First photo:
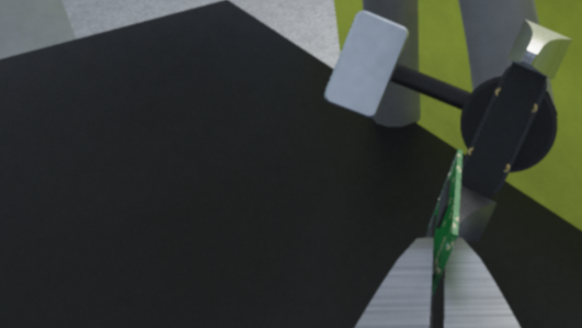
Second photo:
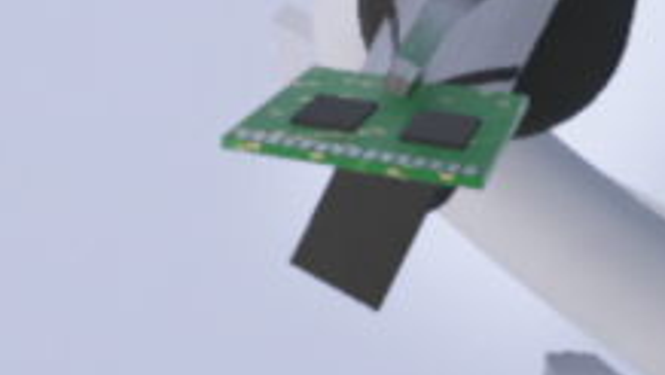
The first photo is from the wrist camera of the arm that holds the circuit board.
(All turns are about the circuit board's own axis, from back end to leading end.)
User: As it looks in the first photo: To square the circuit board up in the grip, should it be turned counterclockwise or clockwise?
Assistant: Counterclockwise
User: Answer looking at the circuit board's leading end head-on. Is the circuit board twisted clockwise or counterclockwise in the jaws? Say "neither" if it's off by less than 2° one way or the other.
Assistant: Counterclockwise
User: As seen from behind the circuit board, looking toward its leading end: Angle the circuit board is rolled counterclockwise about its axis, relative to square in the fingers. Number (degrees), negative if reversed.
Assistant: -20
